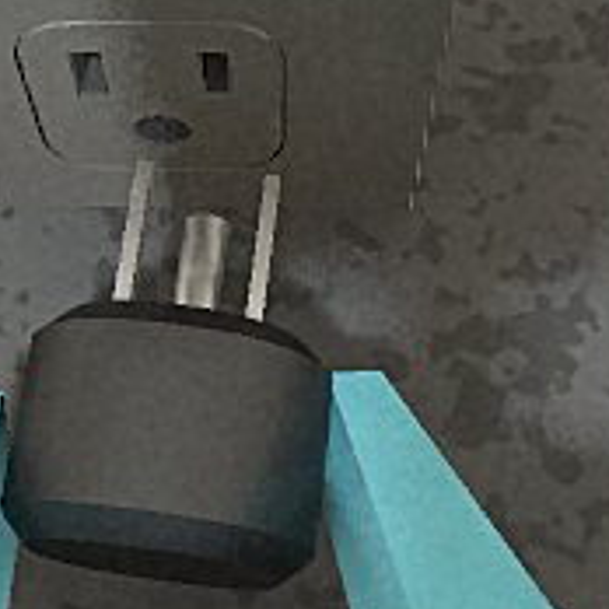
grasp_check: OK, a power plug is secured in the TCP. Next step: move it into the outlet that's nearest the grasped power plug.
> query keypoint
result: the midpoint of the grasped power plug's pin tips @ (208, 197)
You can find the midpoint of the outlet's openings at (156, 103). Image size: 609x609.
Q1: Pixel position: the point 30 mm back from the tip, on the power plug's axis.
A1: (165, 480)

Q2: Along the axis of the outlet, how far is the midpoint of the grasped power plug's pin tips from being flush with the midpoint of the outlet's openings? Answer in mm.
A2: 8 mm

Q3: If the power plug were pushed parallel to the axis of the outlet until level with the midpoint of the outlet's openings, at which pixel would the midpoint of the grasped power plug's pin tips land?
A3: (211, 129)

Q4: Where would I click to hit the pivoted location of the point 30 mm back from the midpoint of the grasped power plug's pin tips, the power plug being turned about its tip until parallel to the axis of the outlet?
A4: (197, 478)

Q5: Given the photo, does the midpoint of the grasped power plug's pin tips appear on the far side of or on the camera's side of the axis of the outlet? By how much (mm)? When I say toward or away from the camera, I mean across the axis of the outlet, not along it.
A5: far side, 5 mm

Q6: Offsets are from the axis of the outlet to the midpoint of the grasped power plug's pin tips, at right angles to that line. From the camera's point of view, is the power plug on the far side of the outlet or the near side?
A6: The far side

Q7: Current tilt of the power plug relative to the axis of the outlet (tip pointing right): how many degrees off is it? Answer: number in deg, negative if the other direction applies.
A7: 6

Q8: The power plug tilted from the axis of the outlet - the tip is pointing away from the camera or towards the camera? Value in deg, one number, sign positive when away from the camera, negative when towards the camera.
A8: -4

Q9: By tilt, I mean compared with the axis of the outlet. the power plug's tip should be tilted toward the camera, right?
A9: no

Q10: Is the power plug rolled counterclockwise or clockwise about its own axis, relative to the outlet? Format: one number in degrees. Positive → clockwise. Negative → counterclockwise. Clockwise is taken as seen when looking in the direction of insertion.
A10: 4

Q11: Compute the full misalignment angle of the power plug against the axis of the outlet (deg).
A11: 7°
